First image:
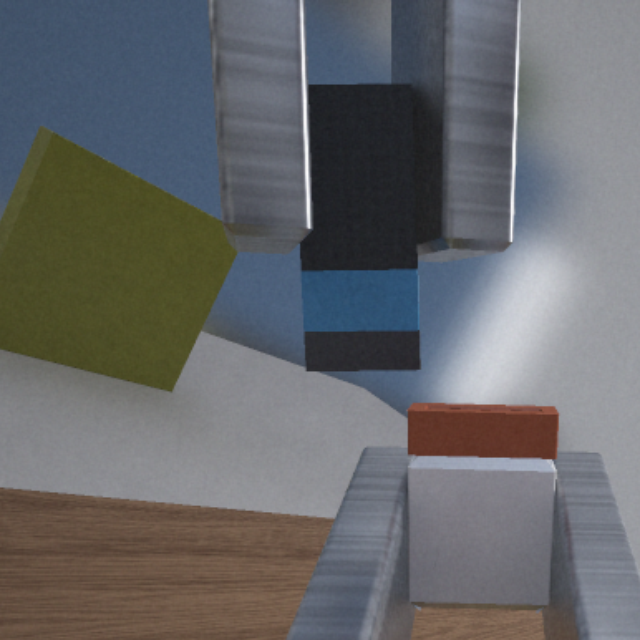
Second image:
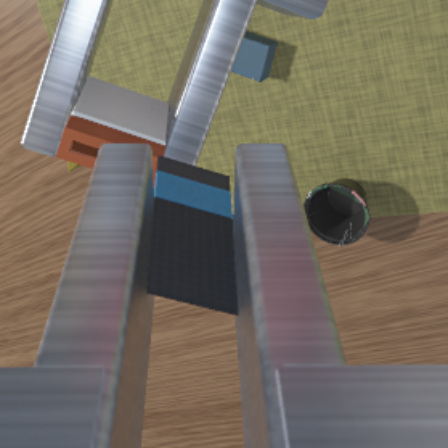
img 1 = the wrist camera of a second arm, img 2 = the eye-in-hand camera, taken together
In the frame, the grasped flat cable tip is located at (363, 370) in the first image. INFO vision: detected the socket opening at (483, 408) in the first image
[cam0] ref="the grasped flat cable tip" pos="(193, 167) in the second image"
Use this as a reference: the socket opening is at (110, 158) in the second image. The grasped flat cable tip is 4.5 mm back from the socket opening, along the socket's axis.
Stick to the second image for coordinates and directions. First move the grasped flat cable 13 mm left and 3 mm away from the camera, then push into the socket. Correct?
Not yet. Tilt the grasped flat cable's back end 6° toward the camera, pivoting on its tip. Then make that move, and slide it straight in.
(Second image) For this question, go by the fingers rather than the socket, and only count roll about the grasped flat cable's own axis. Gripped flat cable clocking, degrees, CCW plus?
-20°
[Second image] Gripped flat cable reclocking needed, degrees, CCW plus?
+20°
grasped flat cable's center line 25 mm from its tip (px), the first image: (353, 112)
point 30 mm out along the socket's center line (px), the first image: (490, 119)
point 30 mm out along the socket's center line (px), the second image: (78, 280)
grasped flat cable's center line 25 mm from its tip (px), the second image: (193, 287)
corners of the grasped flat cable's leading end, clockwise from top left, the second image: (158, 154), (229, 176), (227, 179), (157, 158)
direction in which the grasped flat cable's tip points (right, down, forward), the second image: [-0.02, -0.55, 0.84]
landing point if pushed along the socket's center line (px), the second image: (193, 153)
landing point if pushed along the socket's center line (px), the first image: (364, 413)
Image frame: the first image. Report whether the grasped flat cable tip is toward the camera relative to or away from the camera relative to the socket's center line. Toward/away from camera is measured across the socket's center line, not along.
toward
